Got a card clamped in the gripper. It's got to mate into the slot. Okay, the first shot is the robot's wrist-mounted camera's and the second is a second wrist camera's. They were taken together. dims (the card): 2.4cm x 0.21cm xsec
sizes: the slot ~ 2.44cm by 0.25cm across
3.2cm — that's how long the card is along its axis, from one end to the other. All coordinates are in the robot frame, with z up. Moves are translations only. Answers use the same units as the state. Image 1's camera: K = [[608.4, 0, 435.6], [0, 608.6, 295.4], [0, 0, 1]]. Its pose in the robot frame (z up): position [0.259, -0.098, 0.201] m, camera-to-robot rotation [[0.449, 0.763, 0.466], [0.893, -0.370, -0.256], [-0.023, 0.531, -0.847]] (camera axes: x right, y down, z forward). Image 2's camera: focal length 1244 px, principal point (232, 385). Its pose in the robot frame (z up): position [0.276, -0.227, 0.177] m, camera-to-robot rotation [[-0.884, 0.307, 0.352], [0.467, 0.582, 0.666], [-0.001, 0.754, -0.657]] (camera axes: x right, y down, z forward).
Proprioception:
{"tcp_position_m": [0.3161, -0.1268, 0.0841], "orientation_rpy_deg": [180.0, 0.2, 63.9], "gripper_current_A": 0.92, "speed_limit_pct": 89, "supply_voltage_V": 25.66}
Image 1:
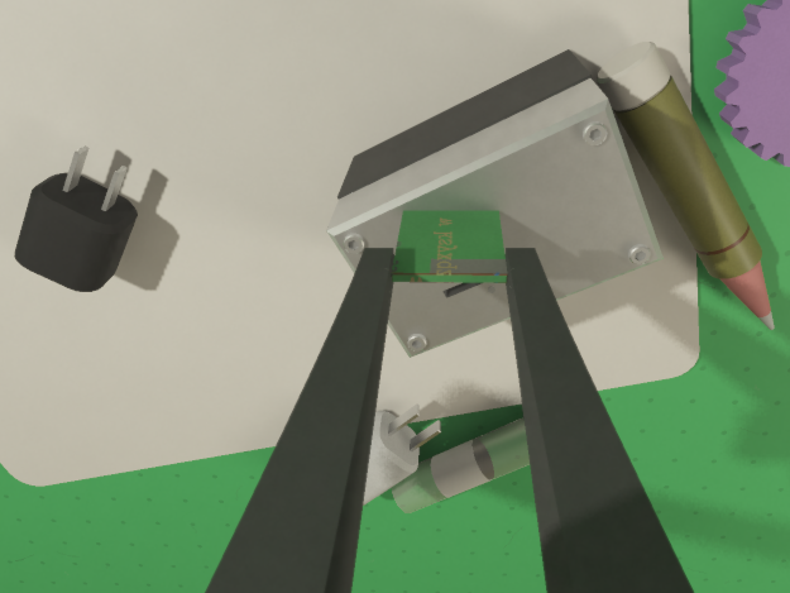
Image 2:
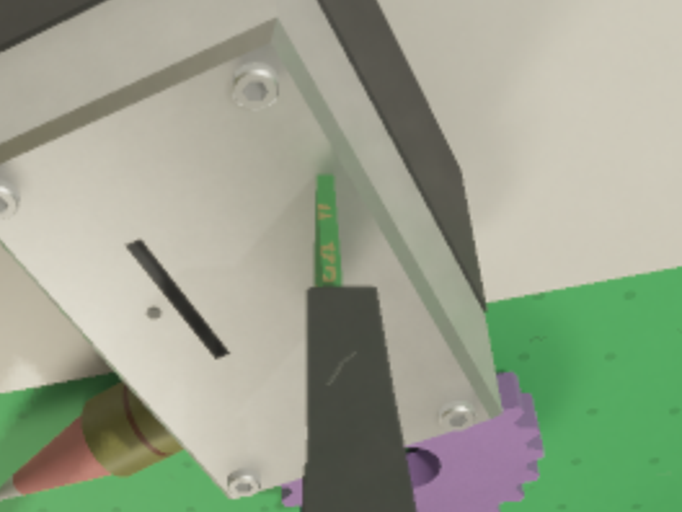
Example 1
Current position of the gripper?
[0.3161, -0.1268, 0.0841]

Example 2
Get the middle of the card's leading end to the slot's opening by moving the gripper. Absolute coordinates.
[0.3370, -0.1267, 0.0838]
